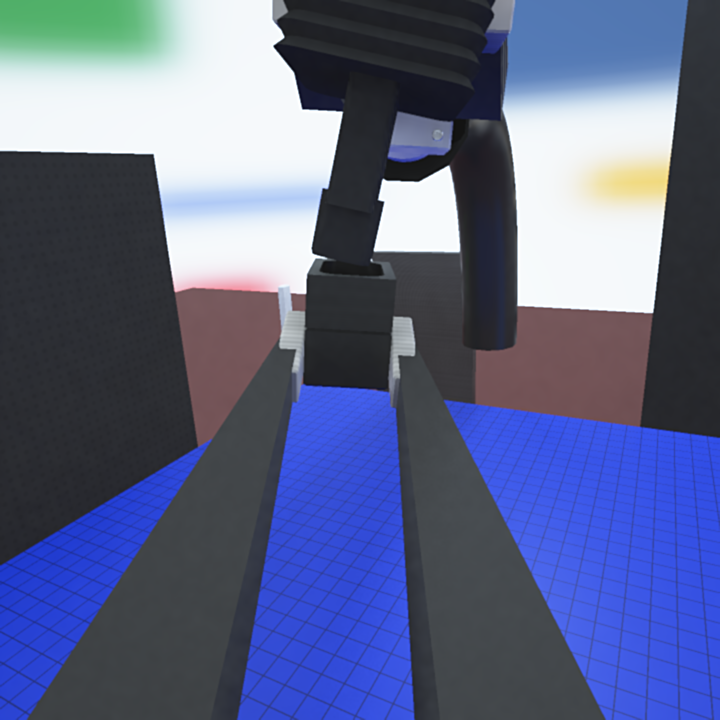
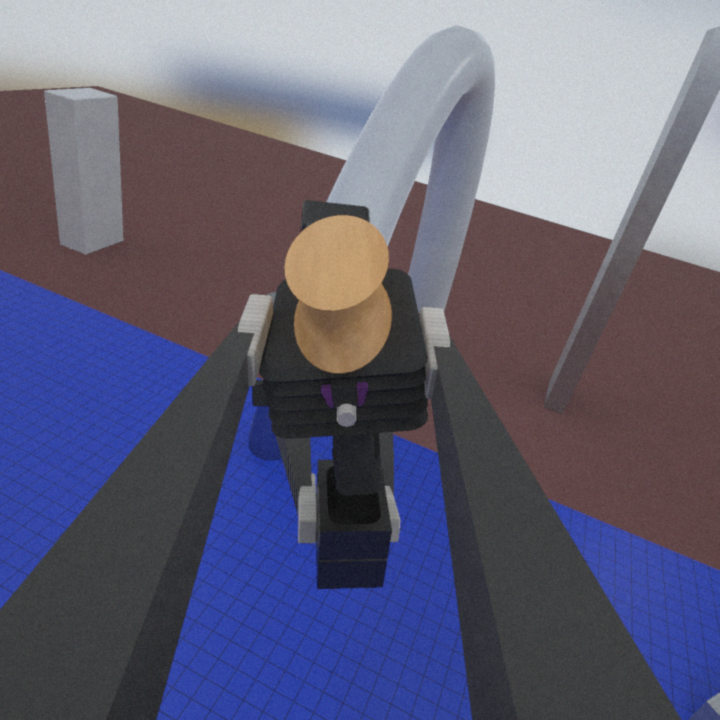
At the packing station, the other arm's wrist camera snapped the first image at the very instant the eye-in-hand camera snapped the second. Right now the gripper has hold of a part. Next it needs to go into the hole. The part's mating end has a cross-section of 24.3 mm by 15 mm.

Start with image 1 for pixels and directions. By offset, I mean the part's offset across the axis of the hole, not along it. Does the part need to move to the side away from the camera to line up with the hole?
Yes
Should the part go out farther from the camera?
Yes
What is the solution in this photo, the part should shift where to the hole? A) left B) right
B
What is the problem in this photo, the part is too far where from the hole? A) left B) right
A
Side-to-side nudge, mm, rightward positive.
2.6 mm
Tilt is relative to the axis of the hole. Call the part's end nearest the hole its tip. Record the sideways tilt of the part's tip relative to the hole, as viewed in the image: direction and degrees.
Left, 9°
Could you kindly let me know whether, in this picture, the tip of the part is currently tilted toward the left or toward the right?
The tip is tilted toward the left.
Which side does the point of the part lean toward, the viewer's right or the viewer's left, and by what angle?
The viewer's left, 9°
